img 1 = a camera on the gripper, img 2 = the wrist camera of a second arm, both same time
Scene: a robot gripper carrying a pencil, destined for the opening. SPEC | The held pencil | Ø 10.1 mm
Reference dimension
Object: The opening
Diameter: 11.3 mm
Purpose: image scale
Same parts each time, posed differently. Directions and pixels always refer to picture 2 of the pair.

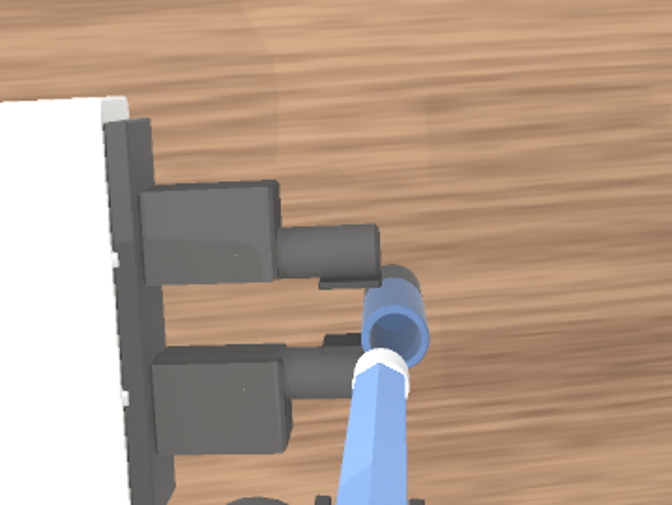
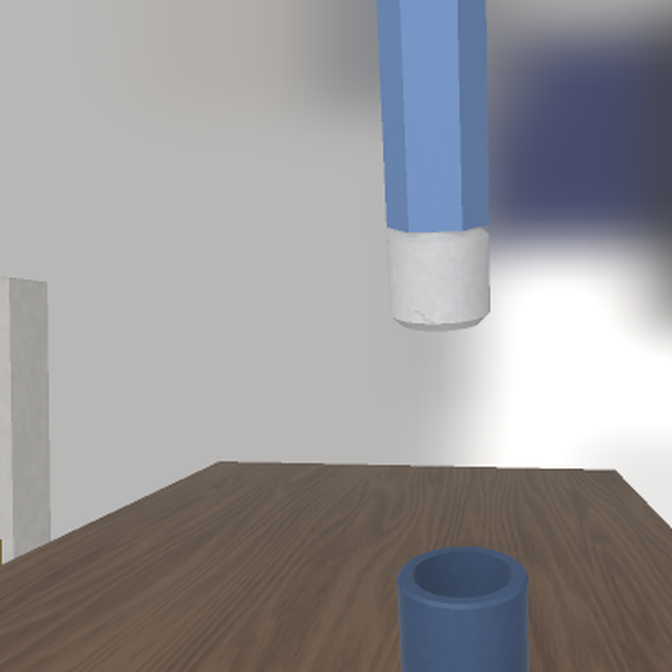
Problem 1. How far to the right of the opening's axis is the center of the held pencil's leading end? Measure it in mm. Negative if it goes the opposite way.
-2
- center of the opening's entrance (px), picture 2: [462, 573]
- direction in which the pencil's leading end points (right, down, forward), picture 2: [0.04, 0.95, 0.30]
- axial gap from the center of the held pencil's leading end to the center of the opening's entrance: 30 mm

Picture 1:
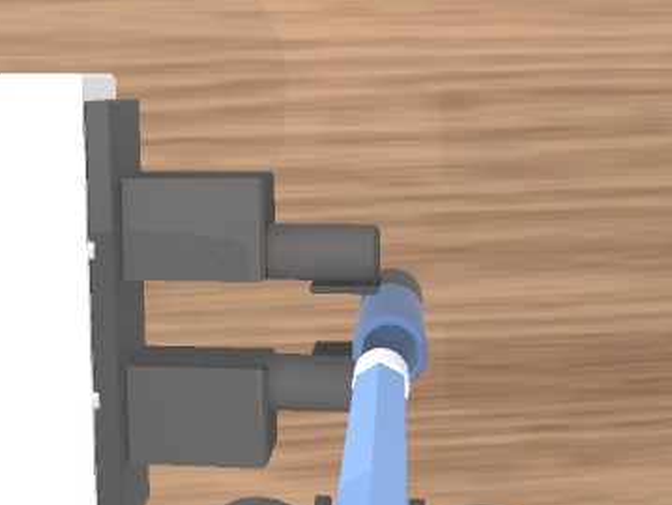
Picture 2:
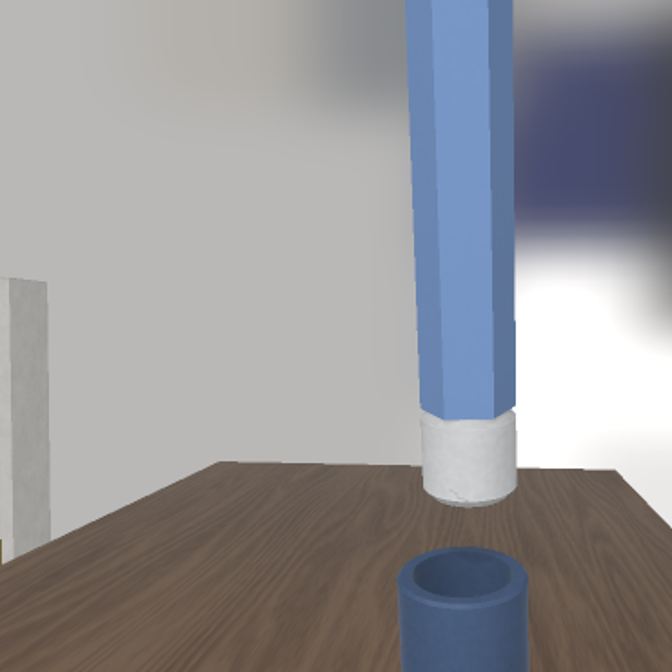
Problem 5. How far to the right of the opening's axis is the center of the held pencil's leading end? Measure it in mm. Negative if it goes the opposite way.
1
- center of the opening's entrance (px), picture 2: [462, 573]
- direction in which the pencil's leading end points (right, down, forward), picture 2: [0.04, 0.96, 0.28]
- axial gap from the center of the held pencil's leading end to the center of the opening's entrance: 10 mm

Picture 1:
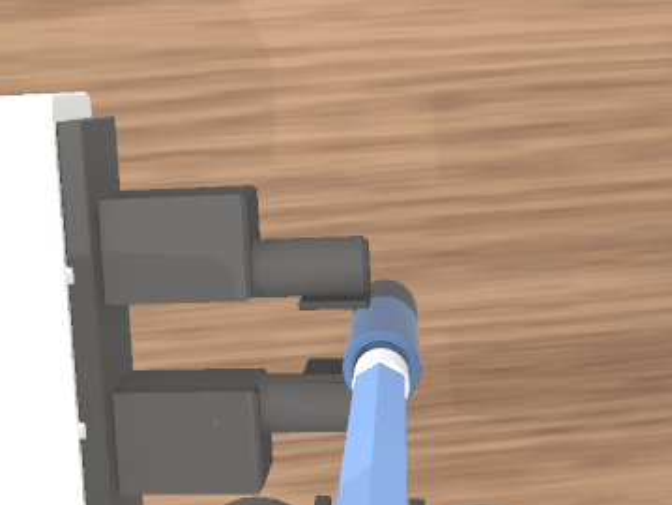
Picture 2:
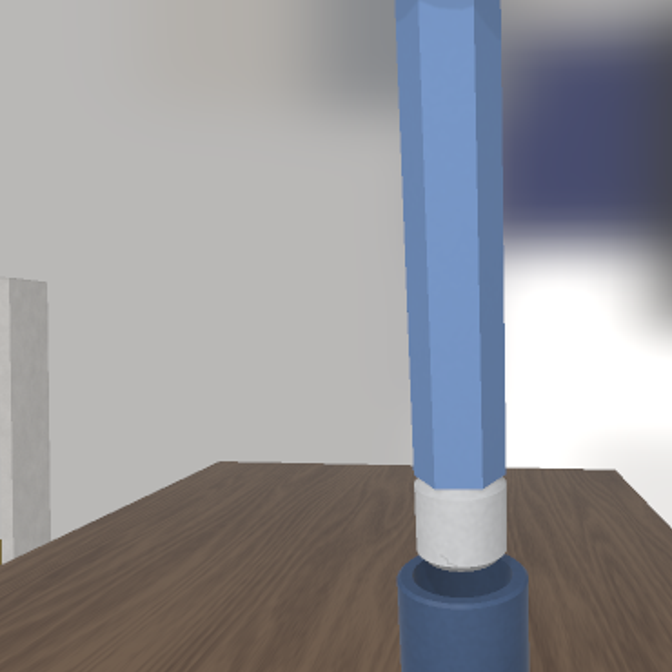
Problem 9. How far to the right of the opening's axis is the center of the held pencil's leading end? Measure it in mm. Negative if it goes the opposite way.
0
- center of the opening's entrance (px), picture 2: [462, 573]
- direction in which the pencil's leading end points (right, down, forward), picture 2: [0.04, 0.96, 0.28]
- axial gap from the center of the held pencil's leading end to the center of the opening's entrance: 2 mm

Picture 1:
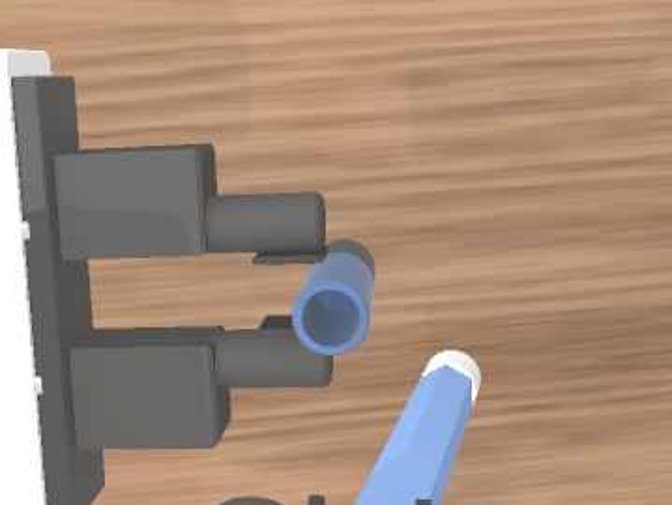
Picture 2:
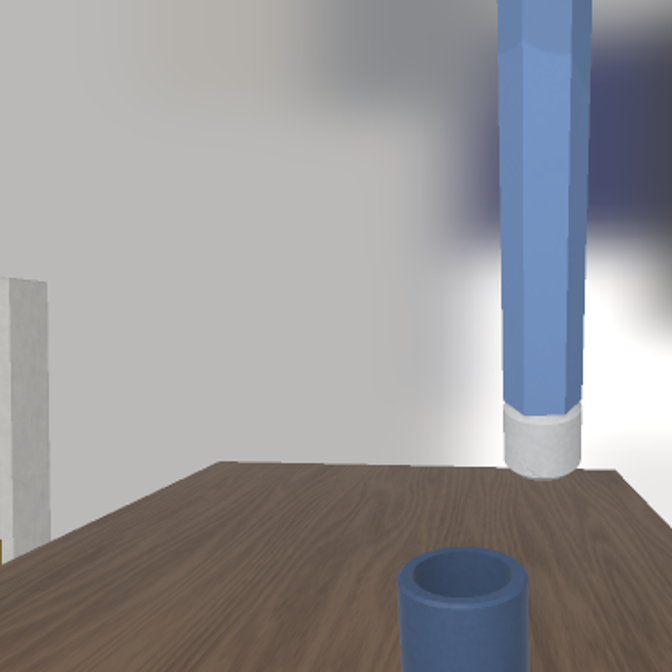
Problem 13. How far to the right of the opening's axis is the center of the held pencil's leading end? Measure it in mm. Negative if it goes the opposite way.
10
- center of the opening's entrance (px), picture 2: [462, 573]
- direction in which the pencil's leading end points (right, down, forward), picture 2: [0.06, 0.90, 0.44]
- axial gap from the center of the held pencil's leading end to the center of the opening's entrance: 5 mm
